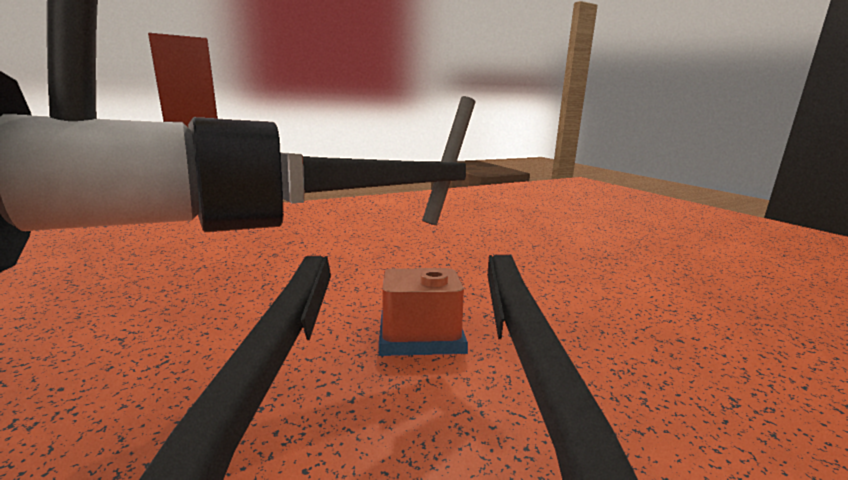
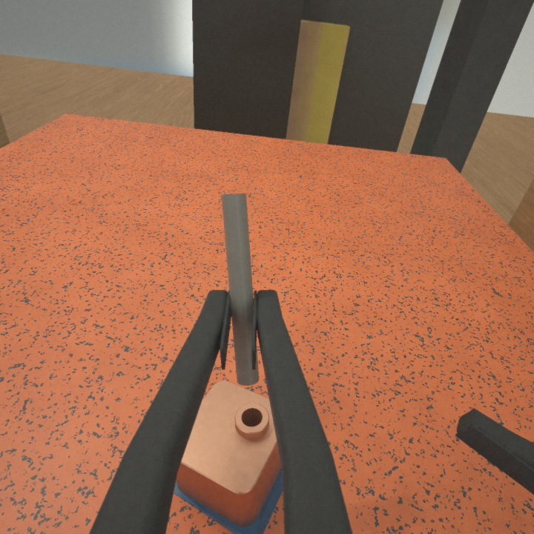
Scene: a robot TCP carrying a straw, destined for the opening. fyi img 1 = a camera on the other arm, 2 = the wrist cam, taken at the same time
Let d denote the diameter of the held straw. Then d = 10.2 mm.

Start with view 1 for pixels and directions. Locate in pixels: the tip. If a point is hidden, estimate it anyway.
[429, 223]

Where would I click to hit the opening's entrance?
[434, 274]

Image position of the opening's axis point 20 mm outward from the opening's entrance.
[435, 244]

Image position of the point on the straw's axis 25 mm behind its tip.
[441, 186]

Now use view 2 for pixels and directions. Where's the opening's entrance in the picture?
[251, 417]

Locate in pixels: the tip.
[248, 379]

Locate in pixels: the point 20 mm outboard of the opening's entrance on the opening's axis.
[250, 392]

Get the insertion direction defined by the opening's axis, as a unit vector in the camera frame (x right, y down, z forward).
[0.01, 0.83, 0.55]

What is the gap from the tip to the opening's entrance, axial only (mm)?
34.5

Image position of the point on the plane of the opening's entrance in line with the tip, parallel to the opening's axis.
[250, 424]

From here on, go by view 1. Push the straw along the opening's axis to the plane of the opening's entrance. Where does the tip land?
[428, 275]

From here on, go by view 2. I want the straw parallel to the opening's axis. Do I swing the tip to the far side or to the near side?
Far side

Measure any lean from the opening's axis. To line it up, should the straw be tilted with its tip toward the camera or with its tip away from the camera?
Tilt it 21° with its tip away from the camera.

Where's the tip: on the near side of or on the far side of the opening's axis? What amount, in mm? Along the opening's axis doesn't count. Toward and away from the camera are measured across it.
4.3 mm to the near side

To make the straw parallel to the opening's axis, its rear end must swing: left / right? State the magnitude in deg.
1° right

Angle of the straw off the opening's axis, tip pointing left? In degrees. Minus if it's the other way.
-1

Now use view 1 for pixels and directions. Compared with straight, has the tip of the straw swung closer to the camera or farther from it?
closer

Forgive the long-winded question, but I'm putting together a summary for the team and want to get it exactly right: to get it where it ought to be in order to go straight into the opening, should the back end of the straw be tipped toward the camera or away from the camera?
Toward

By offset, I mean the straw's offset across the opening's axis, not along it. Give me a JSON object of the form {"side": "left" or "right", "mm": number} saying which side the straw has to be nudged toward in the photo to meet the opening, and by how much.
{"side": "right", "mm": 4.1}

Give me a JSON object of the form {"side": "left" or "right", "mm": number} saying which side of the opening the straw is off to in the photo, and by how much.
{"side": "left", "mm": 4.1}
